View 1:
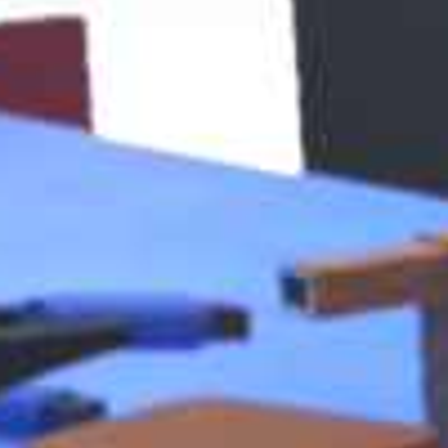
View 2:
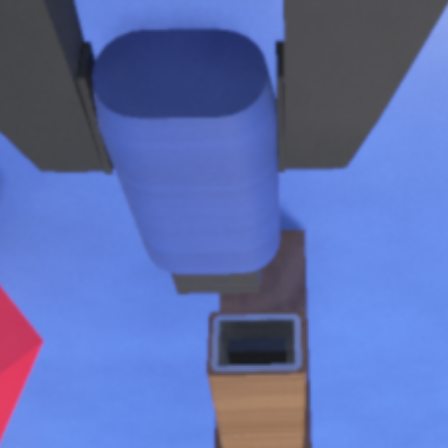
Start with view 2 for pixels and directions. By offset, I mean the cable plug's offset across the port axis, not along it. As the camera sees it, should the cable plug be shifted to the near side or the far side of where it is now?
the near side
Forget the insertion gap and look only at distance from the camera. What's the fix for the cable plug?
Move it toward the camera.
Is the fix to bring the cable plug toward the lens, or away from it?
Toward the lens, 4 mm.
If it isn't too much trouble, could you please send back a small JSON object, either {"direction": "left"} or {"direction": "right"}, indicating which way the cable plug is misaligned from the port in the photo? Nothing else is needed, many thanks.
{"direction": "left"}
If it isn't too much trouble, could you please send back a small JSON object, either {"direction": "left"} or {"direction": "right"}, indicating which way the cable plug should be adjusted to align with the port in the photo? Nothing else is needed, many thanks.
{"direction": "right"}
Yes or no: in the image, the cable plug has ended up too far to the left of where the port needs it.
Yes
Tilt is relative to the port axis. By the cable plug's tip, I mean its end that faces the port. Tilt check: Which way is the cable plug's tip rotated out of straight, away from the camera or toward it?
The tip is rotated 8° away from the camera.
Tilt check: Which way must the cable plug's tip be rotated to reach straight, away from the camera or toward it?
The tip must be rotated 8° toward the camera.
